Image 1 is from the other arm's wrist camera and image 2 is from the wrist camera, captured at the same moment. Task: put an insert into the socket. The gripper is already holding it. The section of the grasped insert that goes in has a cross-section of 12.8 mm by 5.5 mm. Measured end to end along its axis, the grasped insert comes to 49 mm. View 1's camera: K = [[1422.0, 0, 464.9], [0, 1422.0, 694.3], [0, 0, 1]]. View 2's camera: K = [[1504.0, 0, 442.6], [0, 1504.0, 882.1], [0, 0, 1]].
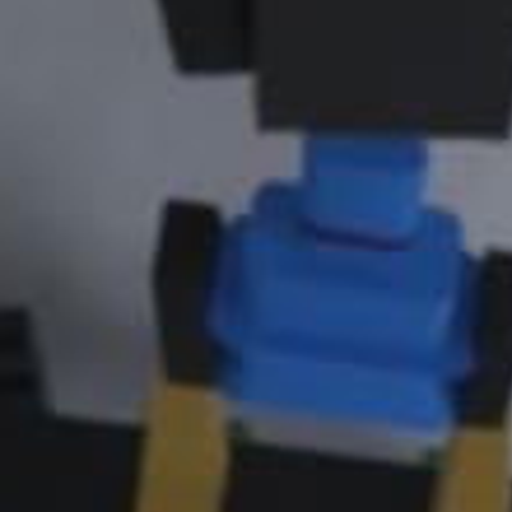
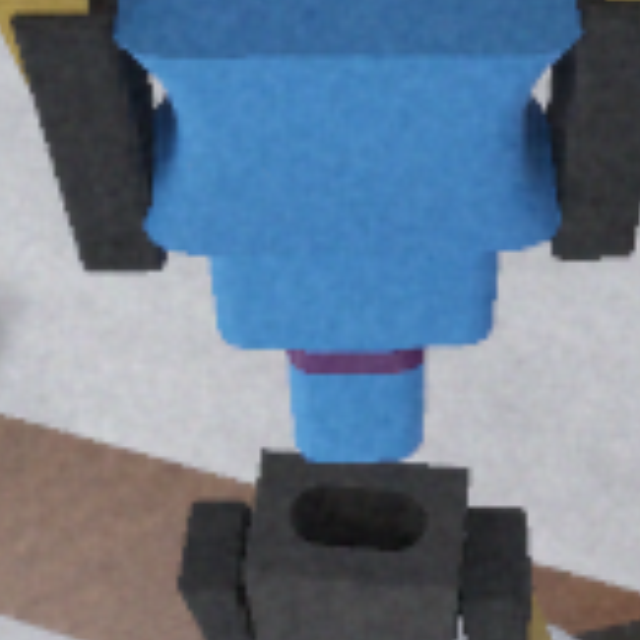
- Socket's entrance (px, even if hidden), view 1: (380, 68)
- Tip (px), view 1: (367, 145)
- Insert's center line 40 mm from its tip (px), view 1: (345, 325)
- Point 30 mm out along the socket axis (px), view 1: (360, 260)
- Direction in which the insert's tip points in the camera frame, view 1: [0.14, -0.20, -0.97]
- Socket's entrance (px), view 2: (358, 518)
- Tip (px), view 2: (359, 440)
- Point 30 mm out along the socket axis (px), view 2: (347, 332)
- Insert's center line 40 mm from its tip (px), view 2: (349, 80)
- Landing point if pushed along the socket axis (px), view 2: (362, 508)
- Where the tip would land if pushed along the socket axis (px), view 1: (376, 56)
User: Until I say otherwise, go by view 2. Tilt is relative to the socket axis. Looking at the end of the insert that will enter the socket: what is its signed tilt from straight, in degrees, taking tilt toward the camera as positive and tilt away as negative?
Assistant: 6°
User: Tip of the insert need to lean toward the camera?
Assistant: No
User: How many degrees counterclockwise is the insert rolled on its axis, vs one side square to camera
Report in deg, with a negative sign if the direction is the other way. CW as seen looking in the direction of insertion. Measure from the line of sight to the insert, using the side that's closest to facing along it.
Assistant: 1
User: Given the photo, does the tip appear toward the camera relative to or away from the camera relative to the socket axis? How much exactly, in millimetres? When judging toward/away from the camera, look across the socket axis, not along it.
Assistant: Away, 1.1 mm
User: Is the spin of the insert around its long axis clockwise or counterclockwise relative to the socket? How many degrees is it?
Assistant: Counterclockwise, 8°
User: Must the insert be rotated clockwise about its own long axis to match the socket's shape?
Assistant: Yes
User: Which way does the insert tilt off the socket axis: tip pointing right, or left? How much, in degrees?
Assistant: Left, 1°
